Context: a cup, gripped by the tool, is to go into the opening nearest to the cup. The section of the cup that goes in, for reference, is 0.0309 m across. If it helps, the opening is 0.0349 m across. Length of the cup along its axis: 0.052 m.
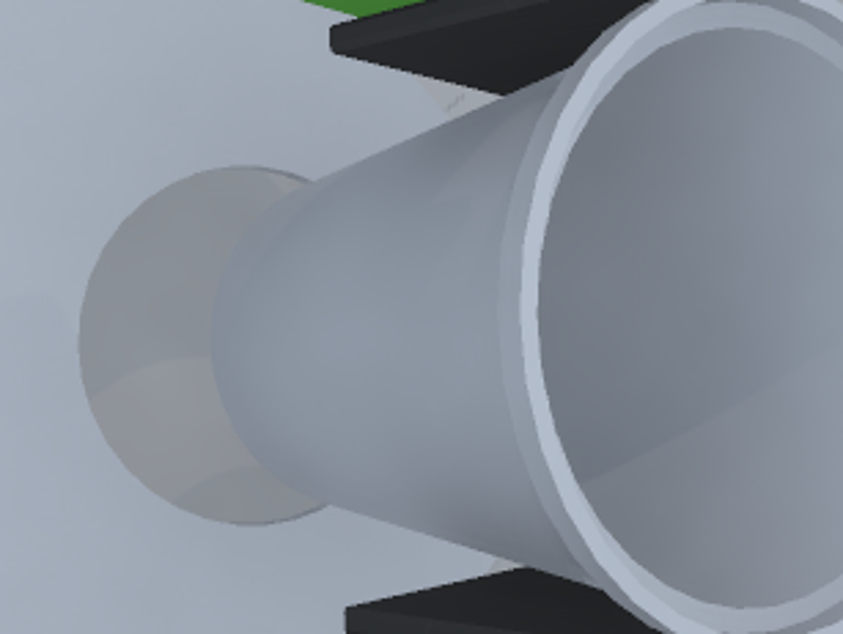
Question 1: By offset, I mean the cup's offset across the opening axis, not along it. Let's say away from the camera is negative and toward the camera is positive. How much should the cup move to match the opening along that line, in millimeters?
+5 mm
